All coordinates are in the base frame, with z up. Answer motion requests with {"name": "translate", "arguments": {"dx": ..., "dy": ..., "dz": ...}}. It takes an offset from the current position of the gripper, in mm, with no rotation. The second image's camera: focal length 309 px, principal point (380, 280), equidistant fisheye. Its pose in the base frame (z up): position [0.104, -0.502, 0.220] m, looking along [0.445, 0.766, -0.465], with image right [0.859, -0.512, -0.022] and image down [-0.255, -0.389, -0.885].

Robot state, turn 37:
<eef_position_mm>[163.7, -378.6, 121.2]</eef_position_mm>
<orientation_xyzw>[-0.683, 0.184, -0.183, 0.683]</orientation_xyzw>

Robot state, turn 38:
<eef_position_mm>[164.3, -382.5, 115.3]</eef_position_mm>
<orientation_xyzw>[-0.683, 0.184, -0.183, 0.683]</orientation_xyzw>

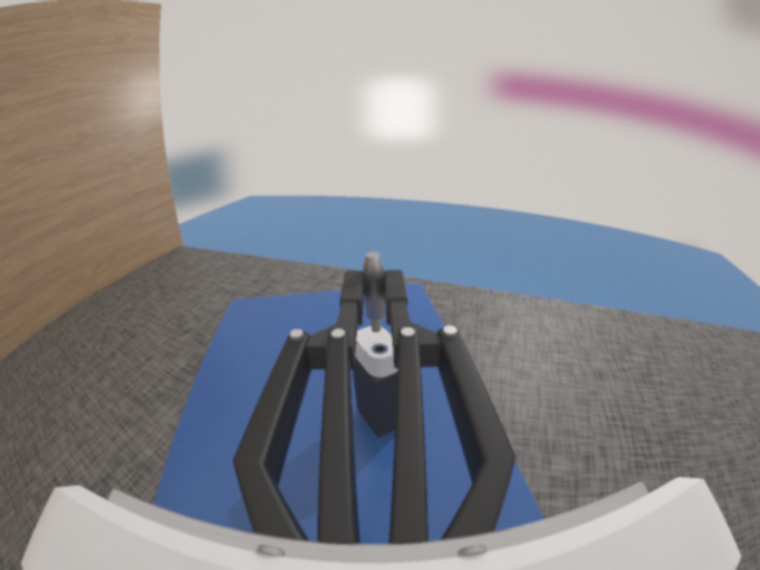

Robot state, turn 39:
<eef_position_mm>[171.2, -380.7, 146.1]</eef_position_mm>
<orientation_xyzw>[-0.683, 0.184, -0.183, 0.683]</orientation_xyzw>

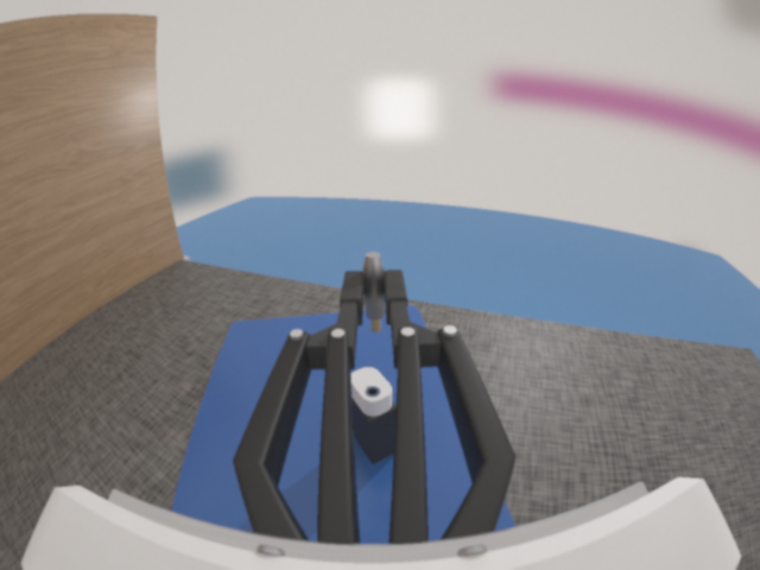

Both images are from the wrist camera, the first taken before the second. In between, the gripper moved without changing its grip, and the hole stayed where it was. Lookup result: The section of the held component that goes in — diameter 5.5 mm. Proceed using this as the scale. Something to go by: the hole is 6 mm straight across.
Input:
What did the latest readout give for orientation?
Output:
[-0.683, 0.184, -0.183, 0.683]
